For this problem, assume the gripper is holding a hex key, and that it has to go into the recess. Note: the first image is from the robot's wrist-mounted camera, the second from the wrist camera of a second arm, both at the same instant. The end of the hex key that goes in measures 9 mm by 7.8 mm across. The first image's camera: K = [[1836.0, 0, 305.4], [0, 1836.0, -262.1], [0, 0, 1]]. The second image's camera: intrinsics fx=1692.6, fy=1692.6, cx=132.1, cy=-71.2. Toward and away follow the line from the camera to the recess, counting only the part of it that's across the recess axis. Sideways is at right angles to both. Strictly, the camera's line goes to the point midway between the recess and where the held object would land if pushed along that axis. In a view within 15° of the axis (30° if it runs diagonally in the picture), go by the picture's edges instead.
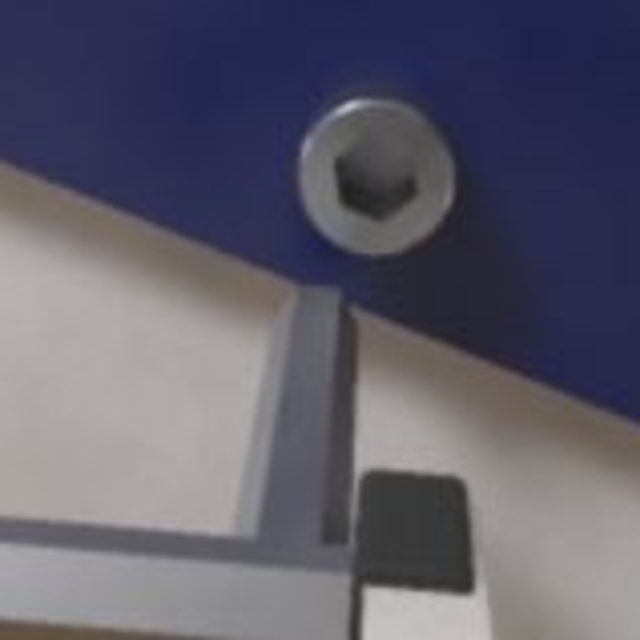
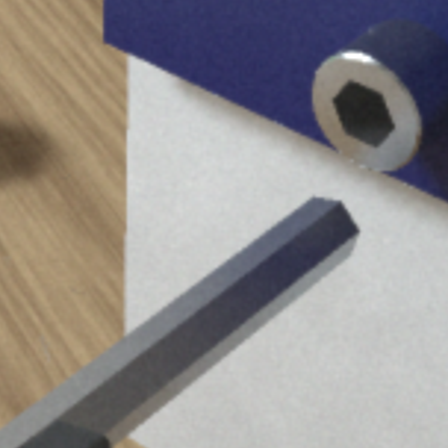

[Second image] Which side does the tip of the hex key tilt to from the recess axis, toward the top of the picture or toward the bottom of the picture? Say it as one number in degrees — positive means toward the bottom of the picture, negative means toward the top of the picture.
1
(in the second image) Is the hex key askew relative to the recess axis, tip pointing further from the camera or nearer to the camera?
further
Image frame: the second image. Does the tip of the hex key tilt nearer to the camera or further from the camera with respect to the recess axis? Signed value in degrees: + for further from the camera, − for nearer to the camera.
2
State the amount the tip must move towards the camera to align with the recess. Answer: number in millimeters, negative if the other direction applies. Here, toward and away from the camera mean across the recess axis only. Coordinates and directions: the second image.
12.9
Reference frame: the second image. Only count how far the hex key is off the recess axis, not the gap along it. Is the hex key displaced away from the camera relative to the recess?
Yes
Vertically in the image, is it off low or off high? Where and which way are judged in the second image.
Low
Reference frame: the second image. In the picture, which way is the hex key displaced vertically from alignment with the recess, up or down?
Down
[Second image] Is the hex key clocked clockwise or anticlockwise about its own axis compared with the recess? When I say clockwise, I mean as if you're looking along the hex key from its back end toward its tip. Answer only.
anticlockwise
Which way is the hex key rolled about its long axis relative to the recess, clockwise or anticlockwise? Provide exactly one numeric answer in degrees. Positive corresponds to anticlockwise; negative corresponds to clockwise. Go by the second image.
18
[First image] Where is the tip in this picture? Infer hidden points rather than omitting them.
(316, 322)
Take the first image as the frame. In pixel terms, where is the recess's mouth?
(375, 178)
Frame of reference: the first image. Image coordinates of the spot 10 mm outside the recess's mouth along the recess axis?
(374, 202)
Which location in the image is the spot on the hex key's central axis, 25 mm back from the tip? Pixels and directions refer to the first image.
(307, 400)
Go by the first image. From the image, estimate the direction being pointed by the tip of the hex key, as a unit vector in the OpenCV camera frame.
[0.04, 0.03, 1.00]
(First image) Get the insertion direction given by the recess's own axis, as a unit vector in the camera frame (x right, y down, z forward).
[0.05, 0.00, 1.00]
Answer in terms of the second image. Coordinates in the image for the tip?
(334, 224)
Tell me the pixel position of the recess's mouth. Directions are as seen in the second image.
(363, 113)
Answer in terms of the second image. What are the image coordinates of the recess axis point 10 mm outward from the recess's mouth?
(318, 148)
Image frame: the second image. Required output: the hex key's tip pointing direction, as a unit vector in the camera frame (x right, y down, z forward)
[0.65, -0.31, 0.70]
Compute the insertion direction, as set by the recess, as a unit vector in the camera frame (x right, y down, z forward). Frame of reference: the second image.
[0.65, -0.35, 0.68]
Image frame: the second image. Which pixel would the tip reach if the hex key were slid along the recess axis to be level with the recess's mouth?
(351, 210)
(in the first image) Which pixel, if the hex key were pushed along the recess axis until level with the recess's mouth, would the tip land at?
(318, 310)
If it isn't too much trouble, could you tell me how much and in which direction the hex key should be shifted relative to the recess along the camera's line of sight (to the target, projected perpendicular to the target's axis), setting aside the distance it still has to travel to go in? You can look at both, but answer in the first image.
14.9 mm toward the camera
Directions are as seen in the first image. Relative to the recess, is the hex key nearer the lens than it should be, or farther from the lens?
Farther
